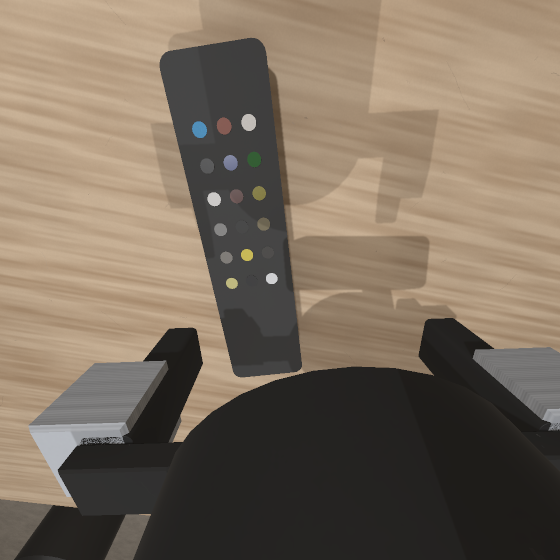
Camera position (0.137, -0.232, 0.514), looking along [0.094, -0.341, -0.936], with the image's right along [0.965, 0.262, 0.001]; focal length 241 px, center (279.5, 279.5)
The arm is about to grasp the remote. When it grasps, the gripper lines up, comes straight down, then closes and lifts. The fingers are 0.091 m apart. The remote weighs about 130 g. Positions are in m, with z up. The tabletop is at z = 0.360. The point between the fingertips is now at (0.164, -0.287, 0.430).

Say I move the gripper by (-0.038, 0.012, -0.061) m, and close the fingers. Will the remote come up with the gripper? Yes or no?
Yes

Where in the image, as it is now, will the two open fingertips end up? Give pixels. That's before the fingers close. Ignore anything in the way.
(172, 257) and (319, 251)
